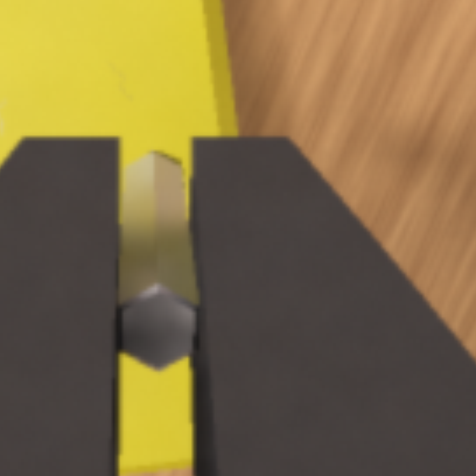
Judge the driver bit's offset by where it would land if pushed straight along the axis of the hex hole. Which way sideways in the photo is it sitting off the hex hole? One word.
left
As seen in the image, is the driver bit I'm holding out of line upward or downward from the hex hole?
upward
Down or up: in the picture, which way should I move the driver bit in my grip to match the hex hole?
down
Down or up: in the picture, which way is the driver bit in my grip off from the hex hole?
up
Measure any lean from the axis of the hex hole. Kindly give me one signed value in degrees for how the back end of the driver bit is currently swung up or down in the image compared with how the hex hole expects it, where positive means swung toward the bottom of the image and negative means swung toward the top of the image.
-3°
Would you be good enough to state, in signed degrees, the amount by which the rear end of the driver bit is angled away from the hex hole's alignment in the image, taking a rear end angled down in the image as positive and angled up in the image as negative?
-3°
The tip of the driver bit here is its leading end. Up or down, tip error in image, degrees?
Down 3°
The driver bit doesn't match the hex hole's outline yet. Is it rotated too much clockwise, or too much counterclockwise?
It's rotated too much clockwise.
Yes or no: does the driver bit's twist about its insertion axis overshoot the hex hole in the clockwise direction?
Yes
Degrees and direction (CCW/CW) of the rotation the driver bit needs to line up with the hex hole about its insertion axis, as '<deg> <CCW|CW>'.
8 CCW
